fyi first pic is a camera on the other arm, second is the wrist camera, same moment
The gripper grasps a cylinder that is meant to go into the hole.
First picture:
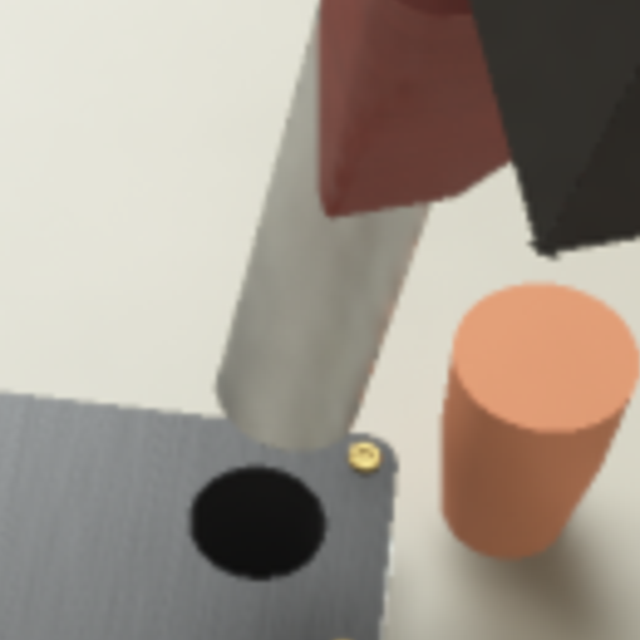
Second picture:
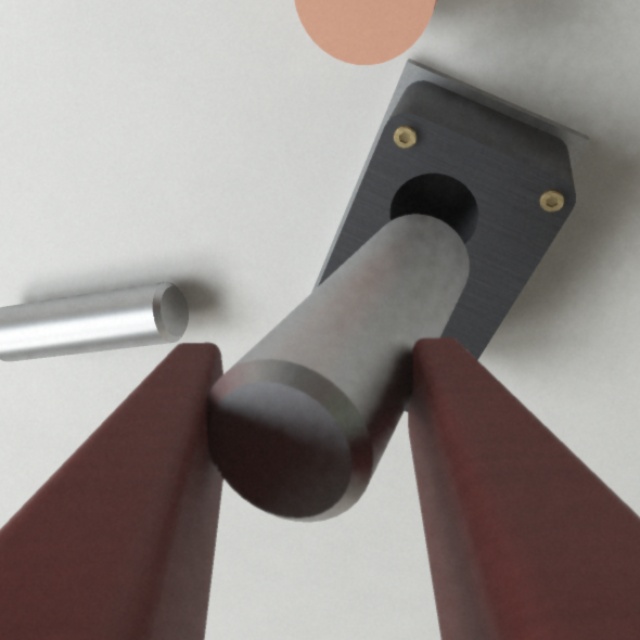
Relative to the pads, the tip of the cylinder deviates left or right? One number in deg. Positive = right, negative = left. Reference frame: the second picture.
20
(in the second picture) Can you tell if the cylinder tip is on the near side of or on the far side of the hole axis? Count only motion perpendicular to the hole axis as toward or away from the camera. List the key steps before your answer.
The second picture: tip at [419, 261], hole at [433, 215]
The first picture: tip at [283, 406], hole at [257, 522]
Let g be the gap along the axis, d the offset away from the second picture's camera, and s the offset to the right in the second picture
s ≈ -0.3 mm
In the second picture it looks 10.2 mm out along the axis: 0.41 g + 0.91 d = 10.2
In the first picture it looks 17.1 mm out along the axis: 0.57 g - 0.14 d - 0.81 s = 17.1
Solving: g = 29.1 mm, d = -1.9 mm
Answer: near side
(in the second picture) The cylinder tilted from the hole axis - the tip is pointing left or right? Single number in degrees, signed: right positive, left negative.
7
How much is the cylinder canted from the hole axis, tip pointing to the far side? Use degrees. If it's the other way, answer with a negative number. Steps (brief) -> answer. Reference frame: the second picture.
Tip at [419, 261]
50 mm back along its center line: [348, 357]
If it were straight, that would be at [378, 414]
The difference has a component of 41.5 px to the near side
At about 5.21 px/mm, that's 41.5 / 5.21 = 8.0 mm
Its tail end leans asin(8.0 / 50) = 9° that way, so its tip points to the far side
Answer: 9
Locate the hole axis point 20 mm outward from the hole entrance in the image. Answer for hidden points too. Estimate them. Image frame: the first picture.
[266, 446]
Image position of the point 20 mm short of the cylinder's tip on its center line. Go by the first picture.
[315, 303]
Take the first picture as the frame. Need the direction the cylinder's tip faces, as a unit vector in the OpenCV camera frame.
[-0.15, 0.57, 0.81]
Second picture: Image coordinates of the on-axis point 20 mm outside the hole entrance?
[424, 251]
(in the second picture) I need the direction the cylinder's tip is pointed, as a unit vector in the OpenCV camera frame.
[0.33, -0.32, 0.89]
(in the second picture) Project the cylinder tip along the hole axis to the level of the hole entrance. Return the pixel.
[434, 207]
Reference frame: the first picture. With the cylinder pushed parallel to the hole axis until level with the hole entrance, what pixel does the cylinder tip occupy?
[270, 520]
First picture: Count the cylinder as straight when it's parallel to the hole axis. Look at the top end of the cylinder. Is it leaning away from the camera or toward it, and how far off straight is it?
Away from the camera, 9 degrees
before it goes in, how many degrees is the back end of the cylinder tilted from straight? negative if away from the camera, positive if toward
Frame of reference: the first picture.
-9°
